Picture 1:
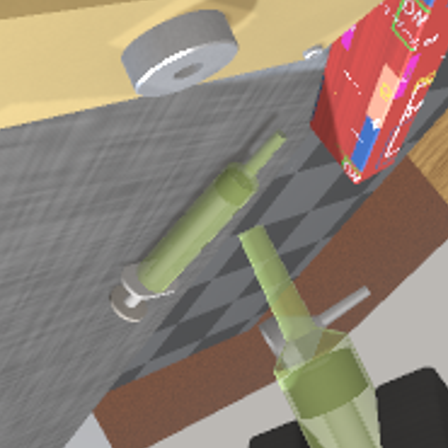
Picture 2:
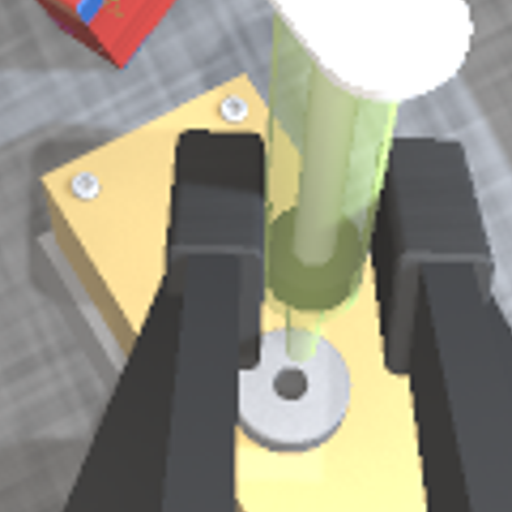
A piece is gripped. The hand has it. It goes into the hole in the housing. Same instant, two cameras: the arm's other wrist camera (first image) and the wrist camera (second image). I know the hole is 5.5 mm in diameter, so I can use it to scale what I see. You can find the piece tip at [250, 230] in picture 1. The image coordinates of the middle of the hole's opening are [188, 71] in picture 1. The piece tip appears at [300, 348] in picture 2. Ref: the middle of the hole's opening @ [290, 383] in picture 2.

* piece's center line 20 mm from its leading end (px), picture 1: [307, 346]
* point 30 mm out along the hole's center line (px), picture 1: [263, 233]
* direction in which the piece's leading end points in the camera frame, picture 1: [-0.44, -0.89, 0.09]
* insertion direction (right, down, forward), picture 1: [-0.42, -0.90, 0.15]
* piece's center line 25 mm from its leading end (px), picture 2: [311, 262]
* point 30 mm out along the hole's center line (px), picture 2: [301, 310]
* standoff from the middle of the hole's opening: 29.0 mm
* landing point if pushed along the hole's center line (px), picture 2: [289, 415]
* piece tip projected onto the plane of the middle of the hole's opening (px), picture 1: [175, 67]
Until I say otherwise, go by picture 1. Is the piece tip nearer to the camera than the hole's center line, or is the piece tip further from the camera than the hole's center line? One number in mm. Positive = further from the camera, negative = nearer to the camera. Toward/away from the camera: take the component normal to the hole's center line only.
-4.8
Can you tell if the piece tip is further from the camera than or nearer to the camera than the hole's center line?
nearer
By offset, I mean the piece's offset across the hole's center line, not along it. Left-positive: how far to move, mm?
-1.7 mm
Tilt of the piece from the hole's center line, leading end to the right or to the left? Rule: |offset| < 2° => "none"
none
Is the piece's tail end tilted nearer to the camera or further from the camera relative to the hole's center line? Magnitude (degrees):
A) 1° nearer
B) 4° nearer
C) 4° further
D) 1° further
C
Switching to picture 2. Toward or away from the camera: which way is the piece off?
Toward the camera
